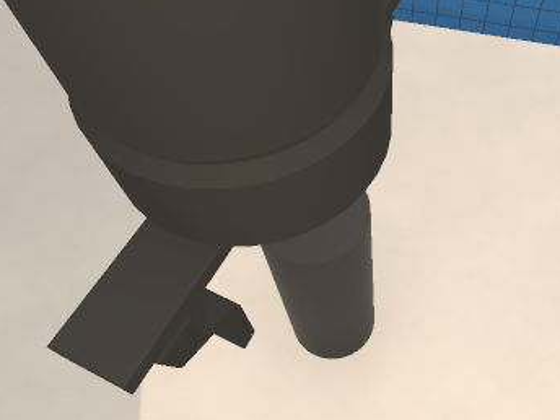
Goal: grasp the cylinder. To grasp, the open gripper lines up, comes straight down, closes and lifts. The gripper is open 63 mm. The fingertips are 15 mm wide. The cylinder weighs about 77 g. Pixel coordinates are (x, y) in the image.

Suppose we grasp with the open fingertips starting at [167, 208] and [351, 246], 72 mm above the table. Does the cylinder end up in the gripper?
No
